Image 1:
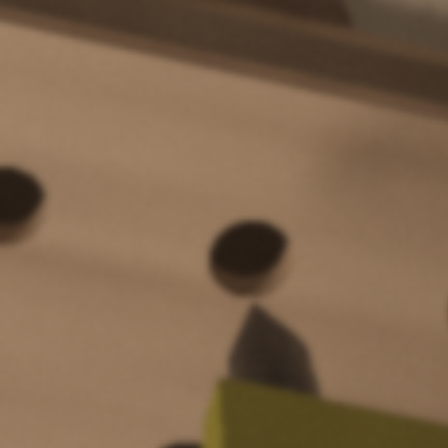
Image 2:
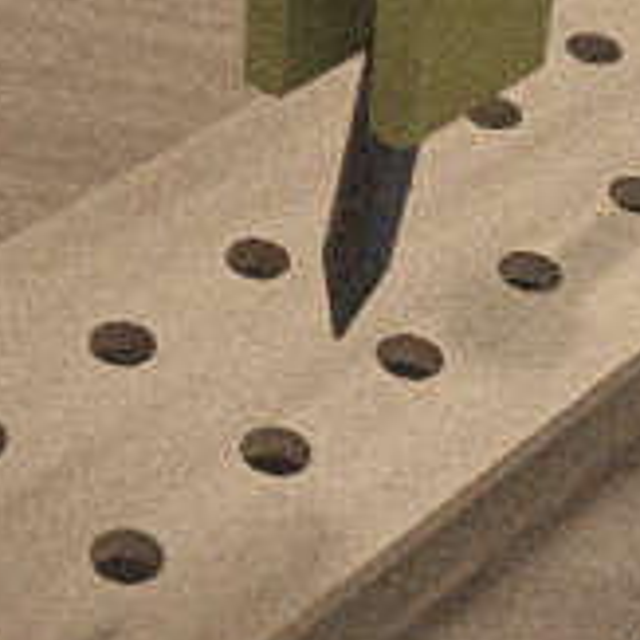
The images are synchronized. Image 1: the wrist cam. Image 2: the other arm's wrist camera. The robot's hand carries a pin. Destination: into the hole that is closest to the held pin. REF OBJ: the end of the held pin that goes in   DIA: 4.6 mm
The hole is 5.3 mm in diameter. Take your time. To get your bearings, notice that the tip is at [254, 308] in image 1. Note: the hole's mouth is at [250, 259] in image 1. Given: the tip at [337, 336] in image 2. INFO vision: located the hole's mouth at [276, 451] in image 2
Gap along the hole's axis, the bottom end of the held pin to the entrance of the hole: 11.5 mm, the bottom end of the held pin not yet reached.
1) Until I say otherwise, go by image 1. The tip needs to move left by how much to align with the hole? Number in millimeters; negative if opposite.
-0.4
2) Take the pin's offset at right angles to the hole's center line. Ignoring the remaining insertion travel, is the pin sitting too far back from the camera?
No.
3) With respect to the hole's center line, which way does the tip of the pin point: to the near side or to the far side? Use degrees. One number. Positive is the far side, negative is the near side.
1
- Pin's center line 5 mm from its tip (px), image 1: [265, 348]
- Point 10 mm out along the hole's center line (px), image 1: [267, 336]
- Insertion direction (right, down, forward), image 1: [-0.04, -0.27, 0.96]
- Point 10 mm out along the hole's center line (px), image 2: [295, 346]
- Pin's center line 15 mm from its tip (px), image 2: [379, 157]
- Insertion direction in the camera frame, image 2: [-0.06, 0.66, 0.75]
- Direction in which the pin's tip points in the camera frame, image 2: [-0.08, 0.64, 0.77]
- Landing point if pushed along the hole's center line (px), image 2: [312, 457]
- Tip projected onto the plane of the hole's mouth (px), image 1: [236, 222]
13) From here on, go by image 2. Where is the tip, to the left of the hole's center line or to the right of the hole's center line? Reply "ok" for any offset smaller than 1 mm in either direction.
Right
